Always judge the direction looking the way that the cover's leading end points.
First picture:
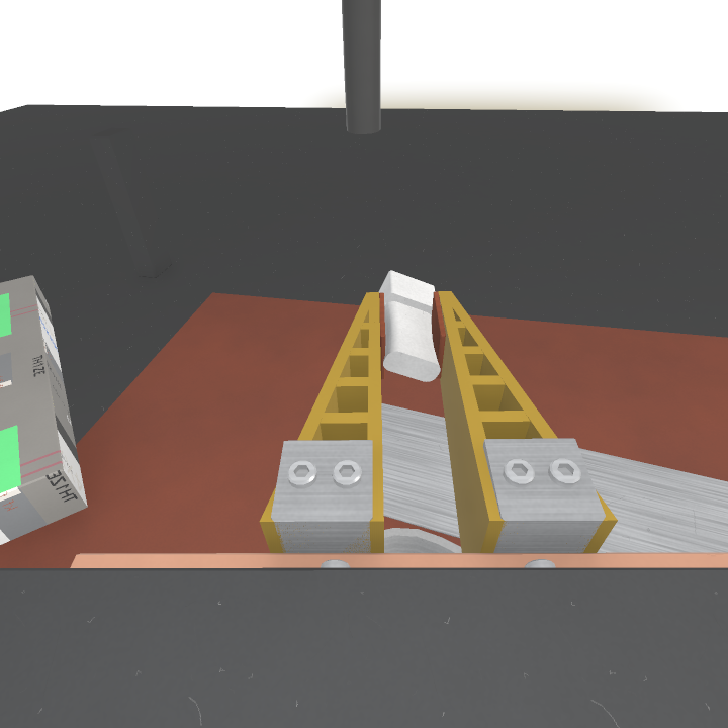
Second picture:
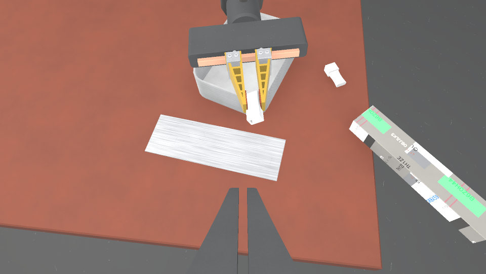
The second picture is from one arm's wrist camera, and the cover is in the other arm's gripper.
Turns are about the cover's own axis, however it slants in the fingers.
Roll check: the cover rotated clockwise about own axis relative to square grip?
yes
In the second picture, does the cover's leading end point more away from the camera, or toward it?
toward
